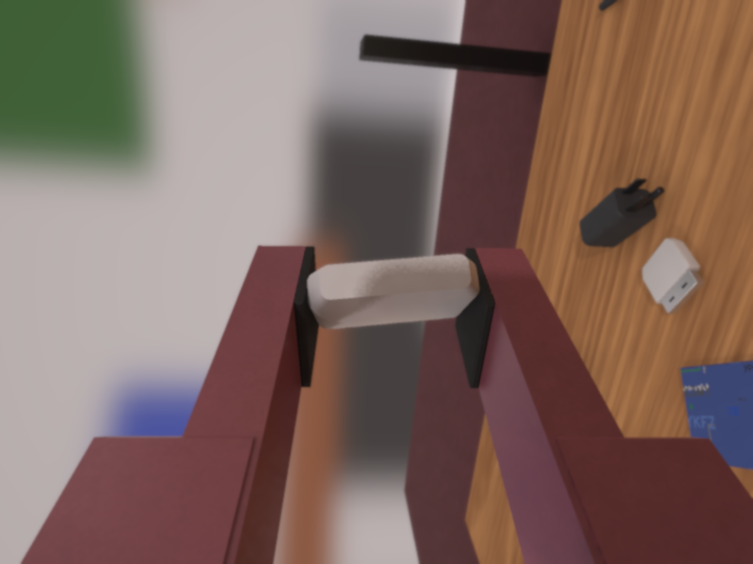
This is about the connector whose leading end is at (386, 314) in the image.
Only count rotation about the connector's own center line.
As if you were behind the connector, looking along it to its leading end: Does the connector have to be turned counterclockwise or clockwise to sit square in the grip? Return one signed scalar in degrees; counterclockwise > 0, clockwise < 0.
-6
